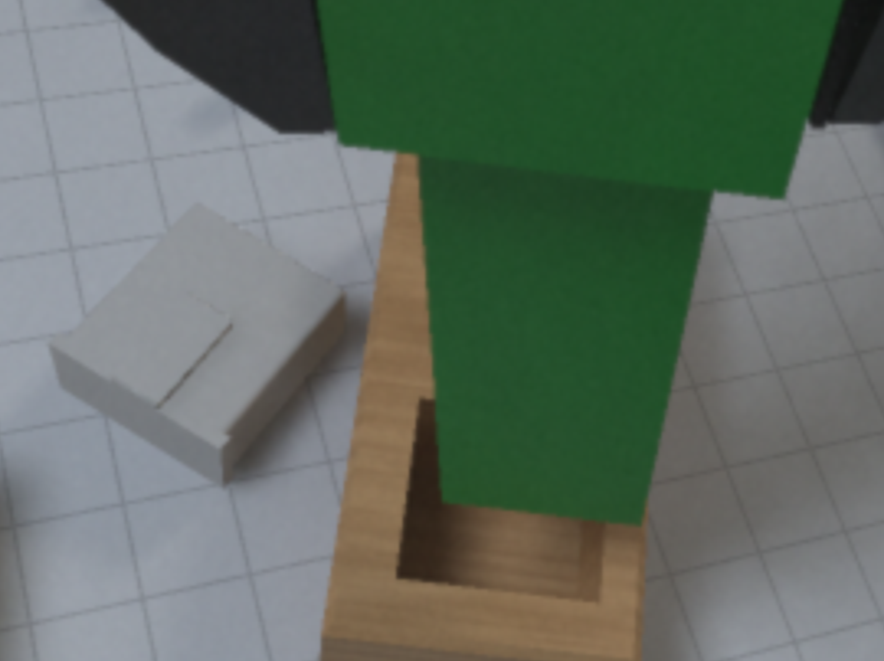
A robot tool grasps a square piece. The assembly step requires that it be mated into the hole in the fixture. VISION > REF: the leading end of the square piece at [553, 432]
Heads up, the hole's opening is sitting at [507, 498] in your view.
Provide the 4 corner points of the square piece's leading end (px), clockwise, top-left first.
[480, 350], [645, 370], [630, 519], [455, 498]
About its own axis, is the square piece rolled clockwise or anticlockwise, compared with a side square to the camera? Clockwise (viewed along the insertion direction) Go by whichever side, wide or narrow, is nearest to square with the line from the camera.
clockwise
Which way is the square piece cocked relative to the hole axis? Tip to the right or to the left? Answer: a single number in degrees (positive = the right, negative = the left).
7
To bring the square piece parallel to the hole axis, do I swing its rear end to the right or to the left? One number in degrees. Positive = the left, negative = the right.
-7
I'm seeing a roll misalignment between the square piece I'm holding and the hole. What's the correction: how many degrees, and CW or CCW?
3° CCW
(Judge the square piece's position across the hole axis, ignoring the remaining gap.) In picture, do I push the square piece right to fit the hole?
No
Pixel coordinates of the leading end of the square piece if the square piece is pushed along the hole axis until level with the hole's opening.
[532, 494]
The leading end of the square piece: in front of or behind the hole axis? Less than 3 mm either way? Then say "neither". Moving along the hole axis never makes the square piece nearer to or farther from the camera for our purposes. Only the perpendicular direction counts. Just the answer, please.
neither
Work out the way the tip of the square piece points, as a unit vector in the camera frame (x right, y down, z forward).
[-0.06, 0.47, 0.88]
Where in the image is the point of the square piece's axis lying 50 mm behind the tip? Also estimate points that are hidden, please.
[577, 118]
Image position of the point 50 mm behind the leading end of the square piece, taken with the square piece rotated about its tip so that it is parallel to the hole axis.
[655, 129]
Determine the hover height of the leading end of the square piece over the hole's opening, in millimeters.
15.5 mm
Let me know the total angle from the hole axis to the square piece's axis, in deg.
7°
